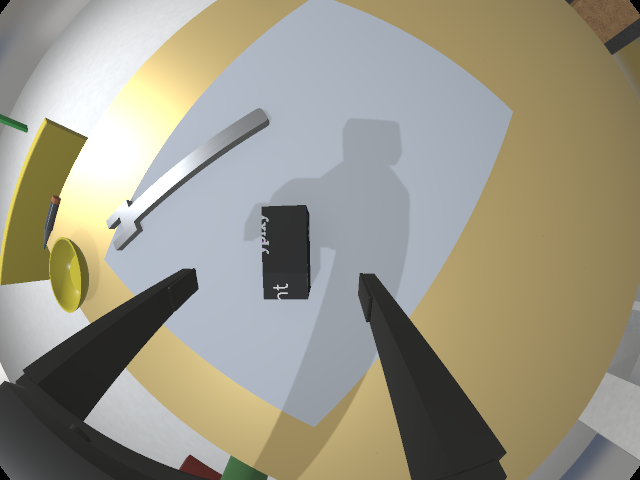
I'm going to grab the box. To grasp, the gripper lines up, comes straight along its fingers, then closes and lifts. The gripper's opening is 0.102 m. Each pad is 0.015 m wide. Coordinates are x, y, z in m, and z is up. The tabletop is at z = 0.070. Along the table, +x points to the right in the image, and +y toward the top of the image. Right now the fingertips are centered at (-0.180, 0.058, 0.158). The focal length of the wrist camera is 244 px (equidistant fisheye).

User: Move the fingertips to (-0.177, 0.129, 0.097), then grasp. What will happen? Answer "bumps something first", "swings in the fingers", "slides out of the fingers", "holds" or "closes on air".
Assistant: closes on air

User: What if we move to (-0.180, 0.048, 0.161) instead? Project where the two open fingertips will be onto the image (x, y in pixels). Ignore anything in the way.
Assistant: (195, 294) and (359, 301)

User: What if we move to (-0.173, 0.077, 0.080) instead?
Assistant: (242, 247) and (353, 249)

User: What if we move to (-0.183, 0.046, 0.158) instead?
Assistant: (193, 296) and (352, 303)

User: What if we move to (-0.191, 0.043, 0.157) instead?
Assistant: (184, 299) and (339, 308)
